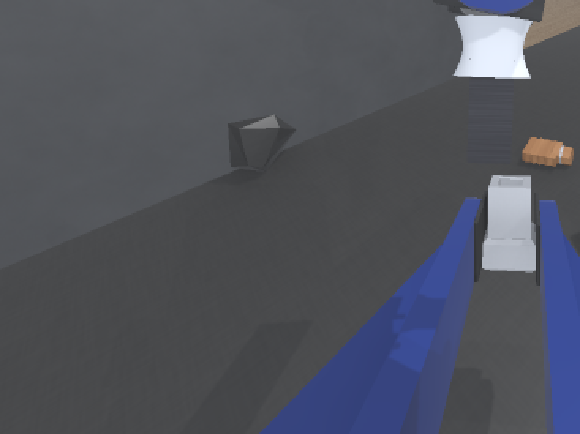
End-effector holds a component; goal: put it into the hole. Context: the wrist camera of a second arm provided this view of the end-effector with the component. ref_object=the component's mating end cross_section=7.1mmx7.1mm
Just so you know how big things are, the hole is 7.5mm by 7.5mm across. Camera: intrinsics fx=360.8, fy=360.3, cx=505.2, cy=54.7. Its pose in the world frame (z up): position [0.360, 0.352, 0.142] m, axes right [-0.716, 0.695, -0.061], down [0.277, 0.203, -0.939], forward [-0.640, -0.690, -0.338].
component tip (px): (489, 157)
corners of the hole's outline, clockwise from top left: (499, 177), (522, 178), (522, 185), (497, 184)
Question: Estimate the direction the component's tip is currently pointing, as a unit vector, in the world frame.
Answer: [0.32, 0.20, -0.93]
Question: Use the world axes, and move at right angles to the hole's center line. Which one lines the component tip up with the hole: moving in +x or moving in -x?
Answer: -x
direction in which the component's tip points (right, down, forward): [-0.03, 1.00, -0.02]
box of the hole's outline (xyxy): [497, 177, 522, 185]
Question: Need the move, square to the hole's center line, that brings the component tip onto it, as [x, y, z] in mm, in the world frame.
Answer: [-36.5, -32.9, -20.7]
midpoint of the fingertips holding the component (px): (488, 15)
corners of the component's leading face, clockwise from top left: (470, 152), (509, 153), (510, 164), (466, 162)
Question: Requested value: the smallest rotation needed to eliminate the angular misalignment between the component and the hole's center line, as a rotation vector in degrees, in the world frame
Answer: [2, 0, 1]
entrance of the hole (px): (510, 181)
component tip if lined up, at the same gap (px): (511, 118)
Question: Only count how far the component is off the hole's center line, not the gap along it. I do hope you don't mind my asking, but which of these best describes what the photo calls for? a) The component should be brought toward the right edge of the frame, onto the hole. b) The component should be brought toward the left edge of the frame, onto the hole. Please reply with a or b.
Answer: a
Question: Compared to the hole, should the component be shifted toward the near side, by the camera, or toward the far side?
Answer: Toward the far side, 53.1 mm.
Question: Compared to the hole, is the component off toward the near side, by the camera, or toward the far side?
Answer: Toward the near side, 53.1 mm.
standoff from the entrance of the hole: 19.6 mm
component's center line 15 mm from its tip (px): (492, 70)
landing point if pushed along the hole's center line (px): (488, 275)
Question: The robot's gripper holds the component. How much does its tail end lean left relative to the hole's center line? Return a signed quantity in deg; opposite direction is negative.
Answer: -1.5
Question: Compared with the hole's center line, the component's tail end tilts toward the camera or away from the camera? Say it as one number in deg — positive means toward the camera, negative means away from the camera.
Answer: 1.5
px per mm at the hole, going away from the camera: 1.0
